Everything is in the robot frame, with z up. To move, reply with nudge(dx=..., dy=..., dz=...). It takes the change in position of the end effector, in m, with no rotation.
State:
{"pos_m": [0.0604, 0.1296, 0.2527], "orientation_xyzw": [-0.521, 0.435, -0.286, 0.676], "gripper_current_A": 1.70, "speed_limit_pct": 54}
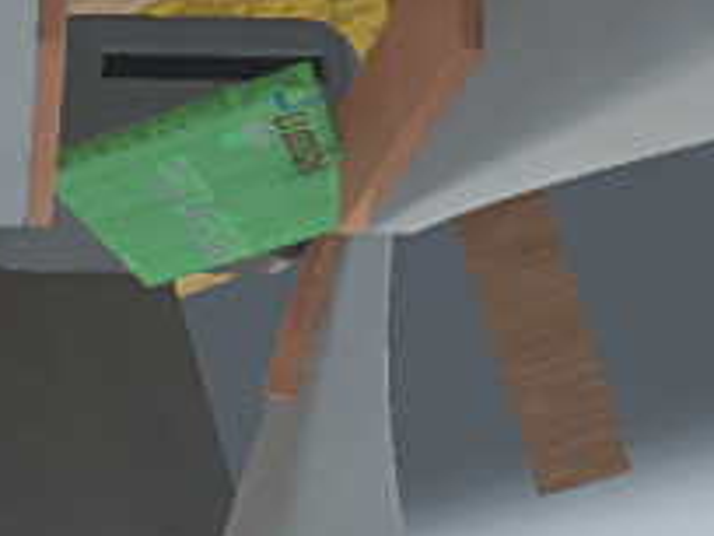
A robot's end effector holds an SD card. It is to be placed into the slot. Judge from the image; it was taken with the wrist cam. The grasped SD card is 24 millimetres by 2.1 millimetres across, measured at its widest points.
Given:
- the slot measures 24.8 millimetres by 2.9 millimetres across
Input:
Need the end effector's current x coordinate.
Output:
0.0604 m

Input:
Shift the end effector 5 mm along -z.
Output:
nudge(dx=0.0000, dy=0.0000, dz=-0.0050)
